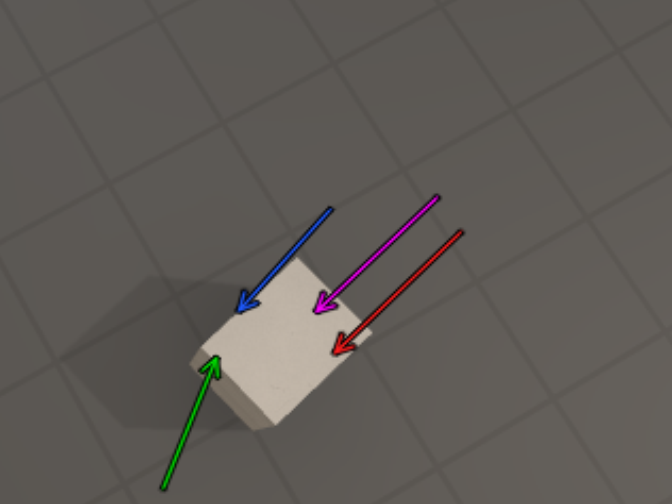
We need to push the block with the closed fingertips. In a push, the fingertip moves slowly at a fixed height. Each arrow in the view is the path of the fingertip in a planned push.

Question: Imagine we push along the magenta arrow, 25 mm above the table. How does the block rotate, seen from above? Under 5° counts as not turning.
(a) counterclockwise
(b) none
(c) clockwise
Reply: b
